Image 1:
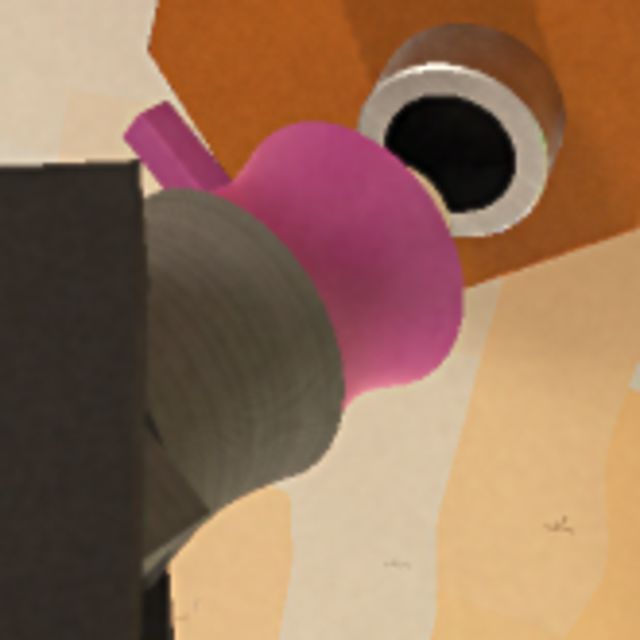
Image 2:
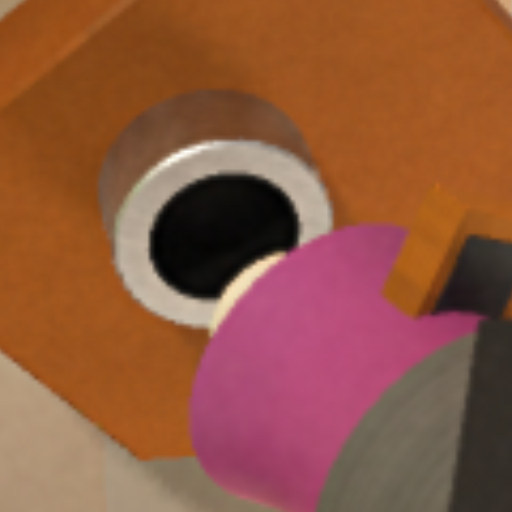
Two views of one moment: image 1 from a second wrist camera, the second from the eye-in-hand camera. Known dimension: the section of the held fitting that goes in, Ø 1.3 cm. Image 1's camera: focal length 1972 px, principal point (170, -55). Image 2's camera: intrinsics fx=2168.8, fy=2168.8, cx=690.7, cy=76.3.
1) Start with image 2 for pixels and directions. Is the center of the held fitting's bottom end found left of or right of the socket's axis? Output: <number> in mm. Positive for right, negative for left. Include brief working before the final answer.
Tip at (268, 312), socket at (225, 237)
Gap along the axis ≈ 14.3 mm
Pushed straight in, it lands at (240, 233)
Its miss has a component of 16.3 px right
Scale that way ≈ 10.41 px/mm
Offset = 16.3 / 10.41 = 1.6 mm
Final answer: +1.6
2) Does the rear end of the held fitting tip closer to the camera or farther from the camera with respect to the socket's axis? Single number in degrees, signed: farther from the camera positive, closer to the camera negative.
+6
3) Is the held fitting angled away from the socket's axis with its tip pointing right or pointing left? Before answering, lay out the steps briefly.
Tip at (268, 312)
20 mm back along its center line: (393, 421)
If it were straight, that would be at (313, 441)
The difference has a component of 82.4 px right
At about 11.79 px/mm, that's 82.4 / 11.79 = 7.0 mm
Its rear end leans asin(7.0 / 20) = 20° that way, so its tip points left
Final answer: Left
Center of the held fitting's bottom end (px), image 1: (402, 219)
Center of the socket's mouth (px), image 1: (449, 154)
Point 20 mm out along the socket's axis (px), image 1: (403, 249)
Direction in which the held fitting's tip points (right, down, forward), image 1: [0.67, -0.27, 0.69]
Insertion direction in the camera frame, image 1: [0.35, -0.39, 0.85]
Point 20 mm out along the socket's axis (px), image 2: (263, 352)
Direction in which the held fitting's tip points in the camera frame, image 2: [-0.67, -0.40, 0.63]
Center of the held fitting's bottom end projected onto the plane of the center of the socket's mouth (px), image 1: (435, 153)
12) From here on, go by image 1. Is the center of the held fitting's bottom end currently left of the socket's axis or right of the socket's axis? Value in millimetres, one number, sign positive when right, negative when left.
-1.4
